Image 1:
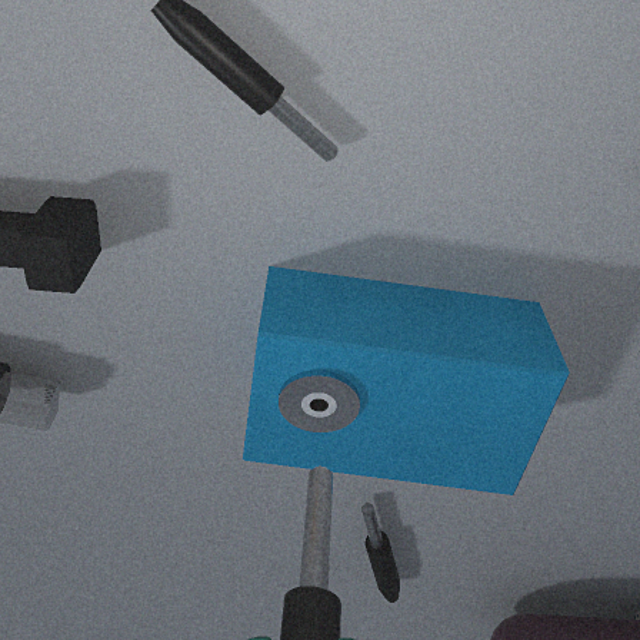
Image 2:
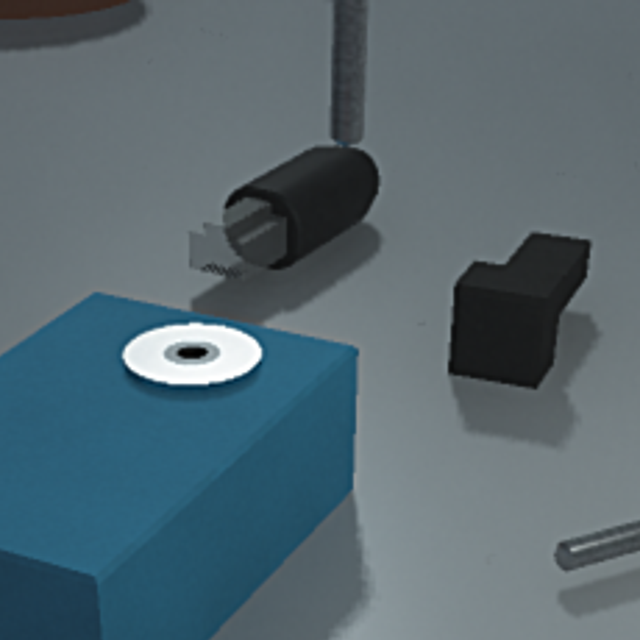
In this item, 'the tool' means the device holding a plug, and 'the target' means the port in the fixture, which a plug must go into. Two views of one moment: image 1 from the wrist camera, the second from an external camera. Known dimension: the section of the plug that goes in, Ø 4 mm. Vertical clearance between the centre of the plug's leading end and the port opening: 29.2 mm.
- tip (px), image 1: (321, 471)
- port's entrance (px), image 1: (318, 405)
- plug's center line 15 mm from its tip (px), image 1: (314, 576)
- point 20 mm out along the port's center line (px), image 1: (315, 495)
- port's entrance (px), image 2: (192, 353)
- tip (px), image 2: (346, 142)
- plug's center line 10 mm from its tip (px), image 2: (349, 48)
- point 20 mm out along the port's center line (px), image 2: (186, 199)
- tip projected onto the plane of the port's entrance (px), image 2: (340, 379)
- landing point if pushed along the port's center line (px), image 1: (325, 334)
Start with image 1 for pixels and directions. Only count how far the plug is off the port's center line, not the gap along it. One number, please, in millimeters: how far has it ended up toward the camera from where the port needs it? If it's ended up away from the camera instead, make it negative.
+21 mm
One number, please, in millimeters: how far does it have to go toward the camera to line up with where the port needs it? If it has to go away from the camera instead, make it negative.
-21 mm
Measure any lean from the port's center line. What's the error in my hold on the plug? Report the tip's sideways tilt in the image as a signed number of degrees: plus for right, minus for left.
2°
